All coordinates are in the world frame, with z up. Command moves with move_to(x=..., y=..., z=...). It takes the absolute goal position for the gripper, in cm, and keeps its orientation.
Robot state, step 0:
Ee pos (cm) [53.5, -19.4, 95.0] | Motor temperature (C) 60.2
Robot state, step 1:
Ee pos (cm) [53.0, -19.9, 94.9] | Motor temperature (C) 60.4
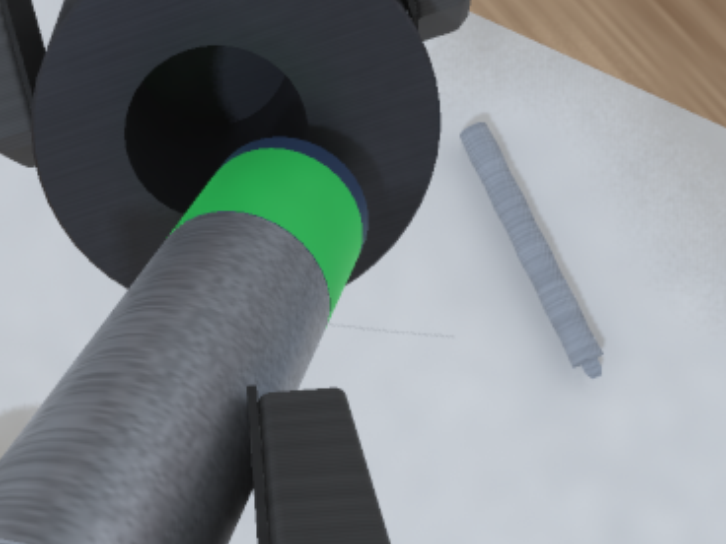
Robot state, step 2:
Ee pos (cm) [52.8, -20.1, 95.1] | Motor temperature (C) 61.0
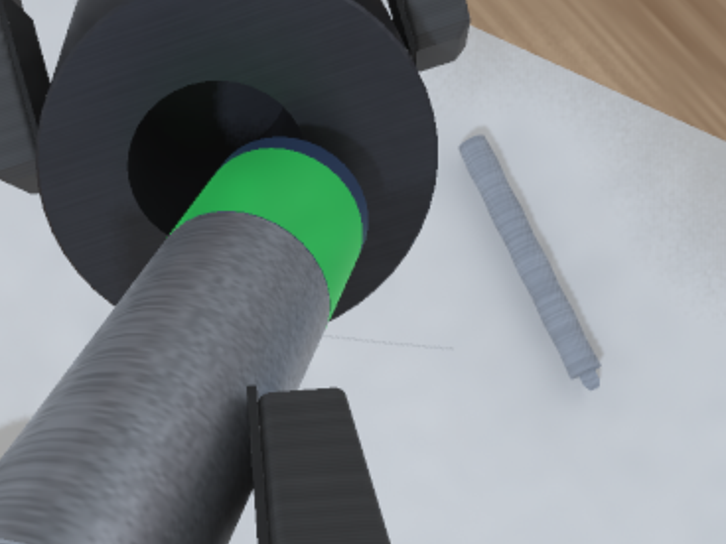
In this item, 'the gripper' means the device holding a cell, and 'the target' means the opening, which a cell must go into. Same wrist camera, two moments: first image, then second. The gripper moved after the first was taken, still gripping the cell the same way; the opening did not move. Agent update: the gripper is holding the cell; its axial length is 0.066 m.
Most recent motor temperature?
61.0 C
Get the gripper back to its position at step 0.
move_to(x=53.5, y=-19.4, z=95.0)
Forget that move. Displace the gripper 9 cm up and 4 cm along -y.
move_to(x=52.8, y=-24.1, z=104.1)
